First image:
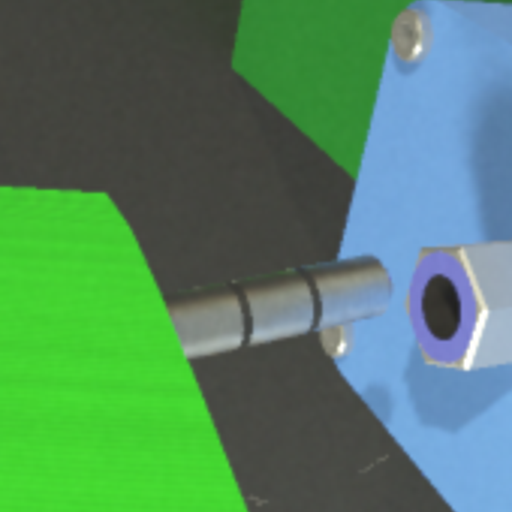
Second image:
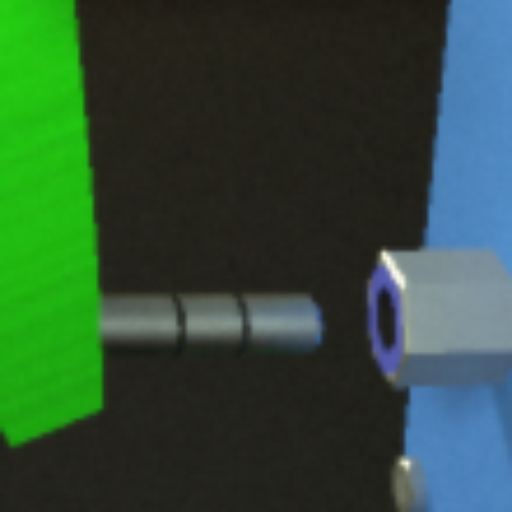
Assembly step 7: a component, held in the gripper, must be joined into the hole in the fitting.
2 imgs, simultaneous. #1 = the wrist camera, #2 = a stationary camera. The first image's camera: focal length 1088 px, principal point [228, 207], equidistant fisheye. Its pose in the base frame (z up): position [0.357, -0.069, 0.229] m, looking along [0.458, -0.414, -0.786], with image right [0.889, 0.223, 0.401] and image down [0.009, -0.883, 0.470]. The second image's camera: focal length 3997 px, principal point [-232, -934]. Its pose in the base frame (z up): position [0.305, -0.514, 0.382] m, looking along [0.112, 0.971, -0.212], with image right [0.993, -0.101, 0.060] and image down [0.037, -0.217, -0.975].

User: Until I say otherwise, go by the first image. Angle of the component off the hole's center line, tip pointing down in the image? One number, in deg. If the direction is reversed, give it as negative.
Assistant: -6
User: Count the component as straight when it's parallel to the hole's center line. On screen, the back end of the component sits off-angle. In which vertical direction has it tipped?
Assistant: Down
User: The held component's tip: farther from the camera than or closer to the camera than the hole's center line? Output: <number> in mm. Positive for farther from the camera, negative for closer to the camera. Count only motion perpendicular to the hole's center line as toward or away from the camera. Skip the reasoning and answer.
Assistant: 0.0
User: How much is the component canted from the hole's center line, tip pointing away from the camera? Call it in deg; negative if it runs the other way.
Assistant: +1
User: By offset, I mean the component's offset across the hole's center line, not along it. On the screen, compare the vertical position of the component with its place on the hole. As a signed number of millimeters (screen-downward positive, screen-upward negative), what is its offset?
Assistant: -3.2 mm
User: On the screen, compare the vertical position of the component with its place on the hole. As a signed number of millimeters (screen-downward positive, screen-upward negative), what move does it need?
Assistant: +3.2 mm
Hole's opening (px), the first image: [441, 307]
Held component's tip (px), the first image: [379, 283]
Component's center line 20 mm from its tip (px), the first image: [202, 321]
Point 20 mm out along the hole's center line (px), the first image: [272, 326]
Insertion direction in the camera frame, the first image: [0.90, -0.04, 0.43]
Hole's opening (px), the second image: [386, 319]
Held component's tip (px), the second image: [314, 324]
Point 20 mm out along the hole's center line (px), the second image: [212, 324]
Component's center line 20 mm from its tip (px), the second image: [146, 325]
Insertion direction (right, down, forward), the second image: [0.98, 0.02, 0.17]
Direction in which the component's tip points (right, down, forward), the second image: [0.96, 0.07, 0.26]
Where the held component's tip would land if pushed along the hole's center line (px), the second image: [377, 322]
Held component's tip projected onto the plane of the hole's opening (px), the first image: [438, 277]
